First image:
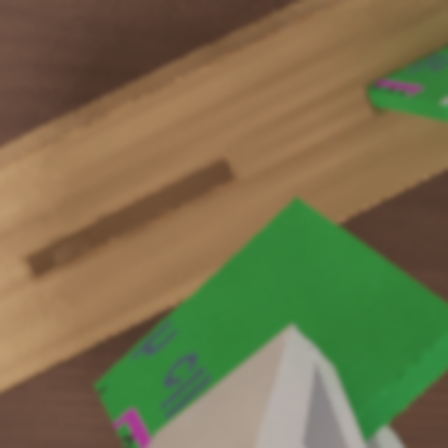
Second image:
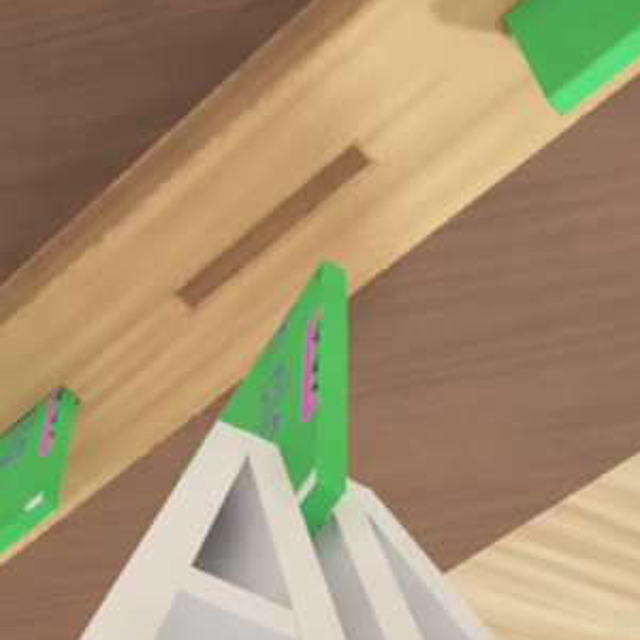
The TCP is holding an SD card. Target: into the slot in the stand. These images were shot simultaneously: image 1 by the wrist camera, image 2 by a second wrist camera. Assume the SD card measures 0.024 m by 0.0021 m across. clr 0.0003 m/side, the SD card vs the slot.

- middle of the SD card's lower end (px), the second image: (258, 377)
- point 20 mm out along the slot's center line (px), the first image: (169, 254)
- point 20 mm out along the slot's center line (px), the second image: (273, 333)
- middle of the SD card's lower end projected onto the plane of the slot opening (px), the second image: (254, 218)
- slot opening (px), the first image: (132, 218)
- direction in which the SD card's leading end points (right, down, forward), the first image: [-0.21, -0.31, 0.93]
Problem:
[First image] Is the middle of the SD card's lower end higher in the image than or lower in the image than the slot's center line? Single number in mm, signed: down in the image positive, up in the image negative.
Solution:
2.0
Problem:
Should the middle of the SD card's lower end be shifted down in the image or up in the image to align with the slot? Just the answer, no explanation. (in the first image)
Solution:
up
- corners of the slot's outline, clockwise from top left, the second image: (173, 296), (353, 146), (371, 164), (191, 313)
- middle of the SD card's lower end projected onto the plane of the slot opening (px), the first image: (139, 236)
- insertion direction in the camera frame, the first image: [-0.17, -0.23, 0.96]
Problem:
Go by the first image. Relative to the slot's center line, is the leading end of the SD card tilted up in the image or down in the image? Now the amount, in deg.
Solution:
up, 5 deg
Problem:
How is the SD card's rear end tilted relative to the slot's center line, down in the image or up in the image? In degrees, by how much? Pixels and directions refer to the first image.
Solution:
down, 5 deg
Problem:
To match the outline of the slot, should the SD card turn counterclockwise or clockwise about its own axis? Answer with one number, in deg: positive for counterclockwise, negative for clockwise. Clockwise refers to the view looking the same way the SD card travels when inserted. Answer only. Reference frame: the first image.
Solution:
-18
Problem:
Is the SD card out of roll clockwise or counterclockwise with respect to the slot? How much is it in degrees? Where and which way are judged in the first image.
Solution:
counterclockwise, 18 deg
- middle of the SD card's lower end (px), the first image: (201, 298)
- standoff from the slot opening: 29.8 mm
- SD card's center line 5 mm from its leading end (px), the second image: (255, 407)
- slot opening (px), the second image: (268, 233)
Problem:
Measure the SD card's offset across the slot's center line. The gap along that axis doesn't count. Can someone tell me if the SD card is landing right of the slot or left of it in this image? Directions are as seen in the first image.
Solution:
It's landing right of it.
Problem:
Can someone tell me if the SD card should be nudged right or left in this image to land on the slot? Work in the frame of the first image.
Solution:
It should be nudged left.
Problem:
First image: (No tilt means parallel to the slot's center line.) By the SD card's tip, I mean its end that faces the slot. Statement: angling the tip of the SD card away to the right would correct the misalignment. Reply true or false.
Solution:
true
